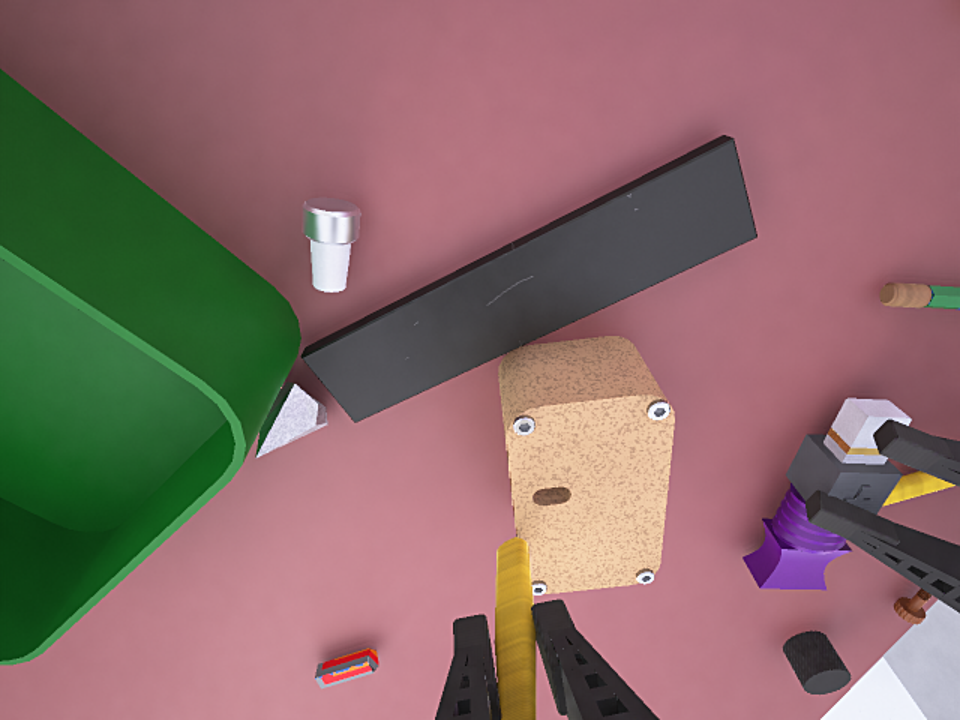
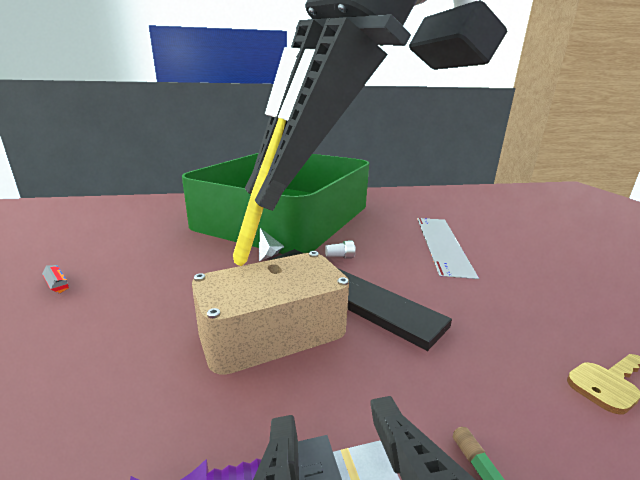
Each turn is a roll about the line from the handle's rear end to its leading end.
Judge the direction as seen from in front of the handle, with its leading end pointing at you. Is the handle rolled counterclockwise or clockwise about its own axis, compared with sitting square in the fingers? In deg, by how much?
clockwise, 19 degrees
